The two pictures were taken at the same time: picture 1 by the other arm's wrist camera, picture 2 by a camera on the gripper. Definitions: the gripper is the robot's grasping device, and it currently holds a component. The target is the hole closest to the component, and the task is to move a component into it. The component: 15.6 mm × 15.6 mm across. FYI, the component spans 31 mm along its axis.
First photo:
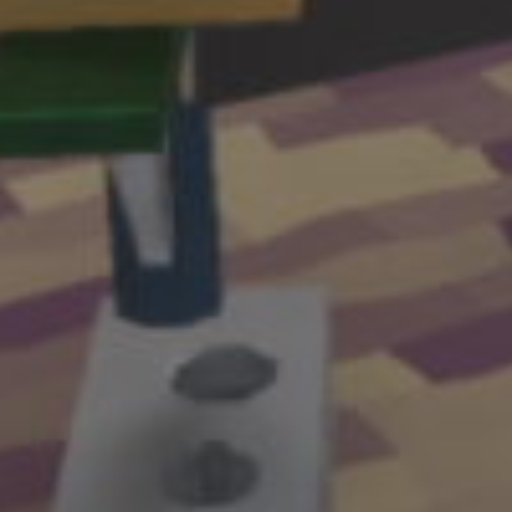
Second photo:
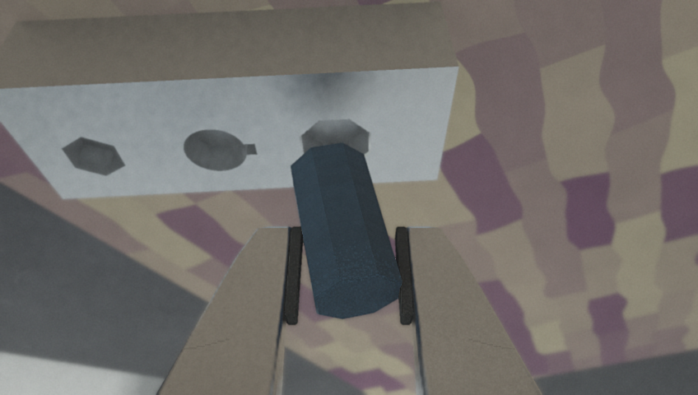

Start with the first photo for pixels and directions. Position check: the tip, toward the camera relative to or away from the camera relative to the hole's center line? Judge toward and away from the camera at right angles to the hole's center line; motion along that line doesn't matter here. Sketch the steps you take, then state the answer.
The first photo: tip at [171, 309], hole at [223, 373]
The second photo: tip at [327, 168], hole at [335, 145]
Let g be the gap along the axis, d the offset away from the first photo's camera, and s the offset to the right in the first photo
s ≈ -6.9 mm
In the first photo it looks 10.4 mm out along the axis: 0.86 g + 0.51 d + 0.01 s = 10.4
In the second photo it looks -1.9 mm across the axis (right is positive): 0.99 d + 0.14 s = -1.9
Solving: g = 12.7 mm, d = -0.9 mm
Final answer: toward

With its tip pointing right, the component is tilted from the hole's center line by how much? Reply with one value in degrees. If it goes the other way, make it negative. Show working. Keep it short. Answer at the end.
Tip at [171, 309]
10 mm back along its center line: [166, 247]
If it were straight, that would be at [164, 251]
The difference has a component of 2.1 px right
At about 6.75 px/mm, that's 2.1 / 6.75 = 0.3 mm
Its tail end leans asin(0.3 / 10) = 2° that way, so its tip points left
Final answer: -2

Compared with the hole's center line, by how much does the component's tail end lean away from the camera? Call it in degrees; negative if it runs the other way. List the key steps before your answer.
If it were straight, the component would be seen about 61° from end-on
It's seen about 70° from end-on
Its tail end leans 70 - 61 = 9° away from the camera, so its tip points toward the camera
Final answer: 9
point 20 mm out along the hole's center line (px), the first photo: [212, 259]
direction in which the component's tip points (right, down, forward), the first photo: [0.03, 0.95, 0.30]
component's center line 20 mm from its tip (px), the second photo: [346, 247]
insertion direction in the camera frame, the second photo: [-0.05, -0.80, 0.60]
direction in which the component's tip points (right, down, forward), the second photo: [-0.20, -0.79, 0.58]
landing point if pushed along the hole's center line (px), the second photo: [326, 125]
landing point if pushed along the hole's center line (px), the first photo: [179, 381]

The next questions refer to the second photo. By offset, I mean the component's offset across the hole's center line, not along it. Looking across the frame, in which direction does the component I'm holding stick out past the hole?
To the left.

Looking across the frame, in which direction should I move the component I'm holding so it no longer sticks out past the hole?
To the right.

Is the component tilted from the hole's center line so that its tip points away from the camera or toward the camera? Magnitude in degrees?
0°

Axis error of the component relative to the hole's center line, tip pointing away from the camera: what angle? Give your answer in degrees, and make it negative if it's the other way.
0
